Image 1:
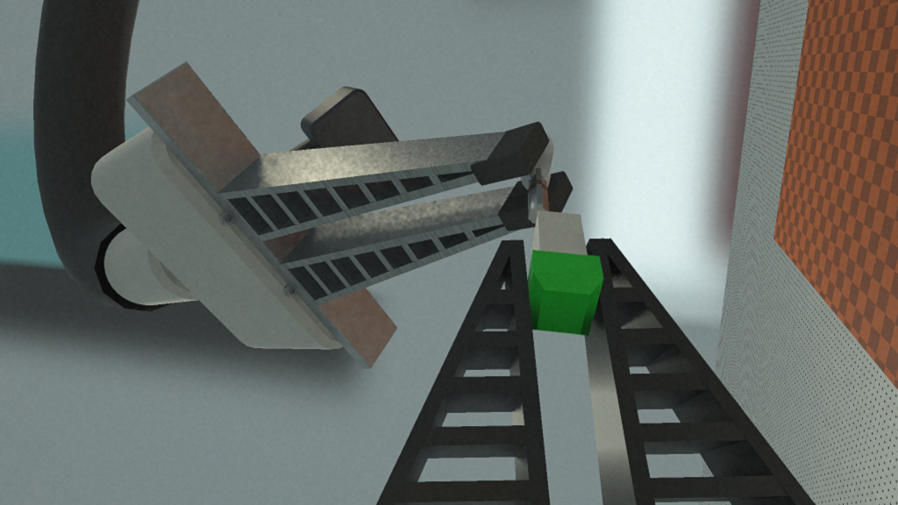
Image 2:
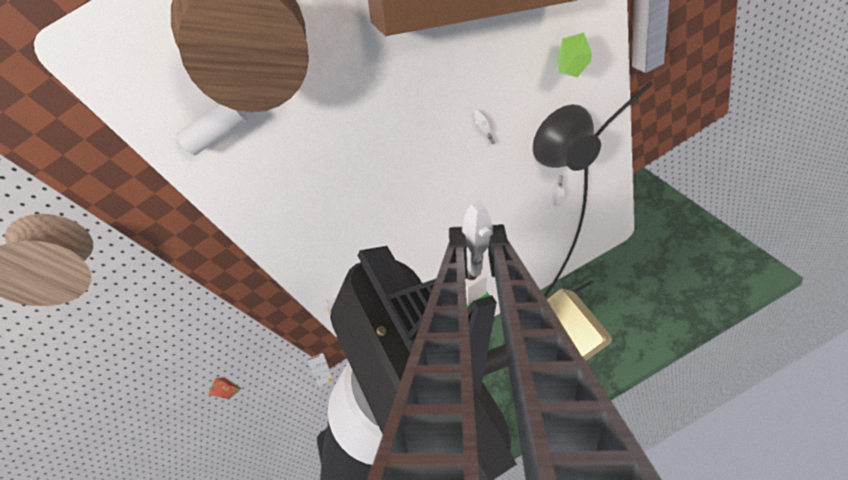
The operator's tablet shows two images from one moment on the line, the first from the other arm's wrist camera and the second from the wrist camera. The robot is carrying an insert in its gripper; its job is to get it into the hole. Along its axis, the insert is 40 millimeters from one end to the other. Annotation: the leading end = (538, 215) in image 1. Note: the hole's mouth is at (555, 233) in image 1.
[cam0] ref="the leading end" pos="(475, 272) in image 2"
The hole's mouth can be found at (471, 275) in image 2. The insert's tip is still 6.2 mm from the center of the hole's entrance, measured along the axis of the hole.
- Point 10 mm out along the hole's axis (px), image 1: (552, 207)
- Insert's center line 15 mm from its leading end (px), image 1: (537, 181)
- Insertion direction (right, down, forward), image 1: [-0.11, 0.57, -0.81]
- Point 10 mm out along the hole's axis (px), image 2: (471, 261)
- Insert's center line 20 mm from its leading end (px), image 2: (477, 241)
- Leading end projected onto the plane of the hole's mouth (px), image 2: (475, 280)
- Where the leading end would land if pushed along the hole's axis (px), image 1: (539, 231)
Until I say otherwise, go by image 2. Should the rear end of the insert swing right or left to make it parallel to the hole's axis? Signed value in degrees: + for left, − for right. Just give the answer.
+1
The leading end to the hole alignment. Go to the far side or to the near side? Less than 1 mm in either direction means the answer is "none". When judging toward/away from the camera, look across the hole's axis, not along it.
Far side
